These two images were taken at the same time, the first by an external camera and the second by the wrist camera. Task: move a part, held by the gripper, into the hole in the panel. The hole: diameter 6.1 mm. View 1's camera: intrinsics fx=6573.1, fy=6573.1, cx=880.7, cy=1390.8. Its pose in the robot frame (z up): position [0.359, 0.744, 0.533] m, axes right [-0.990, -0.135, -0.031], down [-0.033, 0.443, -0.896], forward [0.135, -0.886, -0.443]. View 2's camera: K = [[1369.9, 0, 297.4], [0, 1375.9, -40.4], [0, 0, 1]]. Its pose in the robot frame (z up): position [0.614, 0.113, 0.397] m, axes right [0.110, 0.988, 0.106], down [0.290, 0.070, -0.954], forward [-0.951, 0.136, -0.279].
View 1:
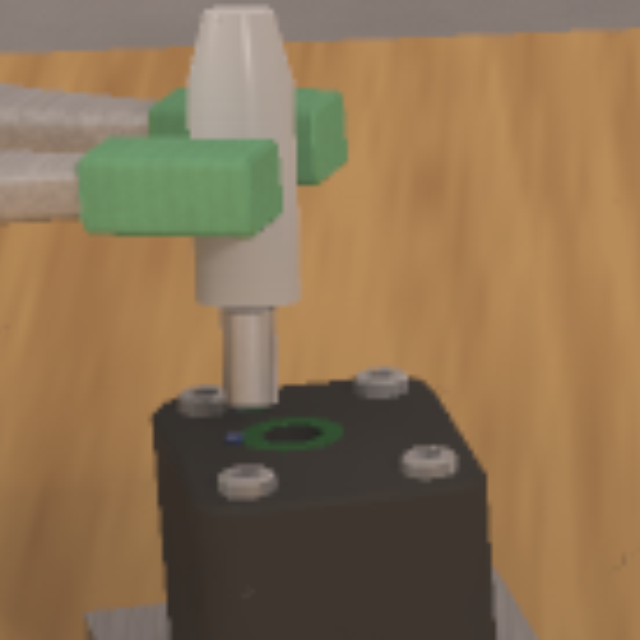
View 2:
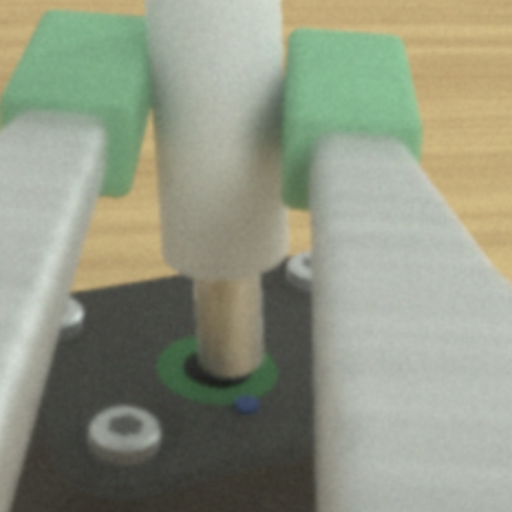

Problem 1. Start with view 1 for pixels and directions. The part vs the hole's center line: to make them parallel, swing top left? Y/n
yes
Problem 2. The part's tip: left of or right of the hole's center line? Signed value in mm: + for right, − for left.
-3.8
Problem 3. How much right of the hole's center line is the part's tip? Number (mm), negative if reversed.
-3.8
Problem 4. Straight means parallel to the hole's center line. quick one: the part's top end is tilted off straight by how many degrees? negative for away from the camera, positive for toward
-8°
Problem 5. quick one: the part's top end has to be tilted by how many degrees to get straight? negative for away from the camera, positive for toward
+8°
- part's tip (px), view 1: (252, 409)
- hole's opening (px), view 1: (291, 434)
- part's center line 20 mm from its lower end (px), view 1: (245, 209)
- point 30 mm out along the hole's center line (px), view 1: (270, 141)
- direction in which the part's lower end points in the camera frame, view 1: [0.00, 0.95, 0.32]
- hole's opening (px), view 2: (217, 368)
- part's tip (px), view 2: (231, 365)
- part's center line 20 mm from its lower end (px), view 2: (220, 146)
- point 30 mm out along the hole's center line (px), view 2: (250, 44)
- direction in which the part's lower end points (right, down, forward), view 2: [0.03, 0.96, 0.29]
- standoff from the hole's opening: 2.8 mm
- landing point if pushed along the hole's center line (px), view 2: (228, 394)
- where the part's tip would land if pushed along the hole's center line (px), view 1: (254, 436)
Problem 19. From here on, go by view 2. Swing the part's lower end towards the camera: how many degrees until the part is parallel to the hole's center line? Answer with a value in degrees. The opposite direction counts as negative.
0
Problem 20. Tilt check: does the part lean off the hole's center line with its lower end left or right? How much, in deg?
8° right
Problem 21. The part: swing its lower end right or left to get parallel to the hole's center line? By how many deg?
8° left
